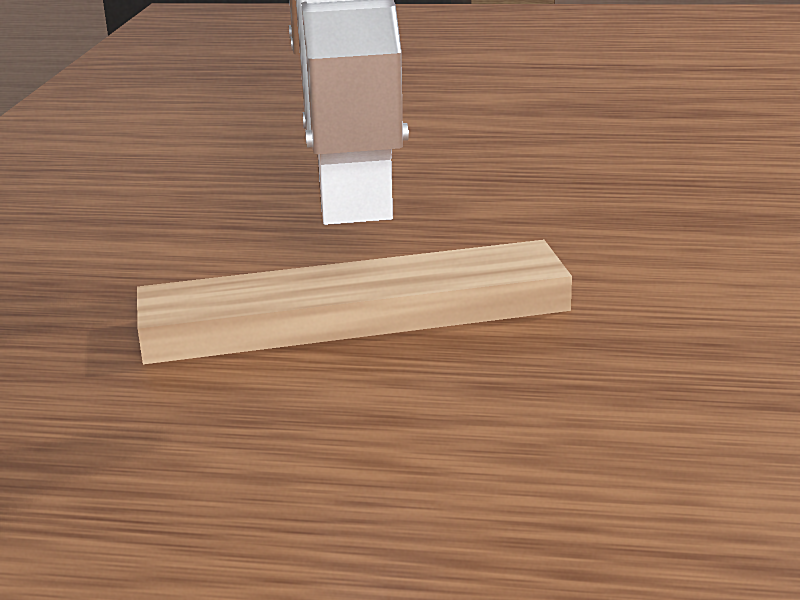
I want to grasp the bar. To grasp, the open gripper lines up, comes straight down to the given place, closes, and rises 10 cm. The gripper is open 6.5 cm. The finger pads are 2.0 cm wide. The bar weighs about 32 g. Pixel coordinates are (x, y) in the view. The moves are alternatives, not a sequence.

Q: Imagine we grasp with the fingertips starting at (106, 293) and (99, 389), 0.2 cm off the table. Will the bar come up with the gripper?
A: No

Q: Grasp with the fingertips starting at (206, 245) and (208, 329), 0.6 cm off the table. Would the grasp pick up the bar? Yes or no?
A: No

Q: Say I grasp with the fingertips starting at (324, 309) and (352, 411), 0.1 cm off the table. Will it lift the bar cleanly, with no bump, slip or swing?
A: No
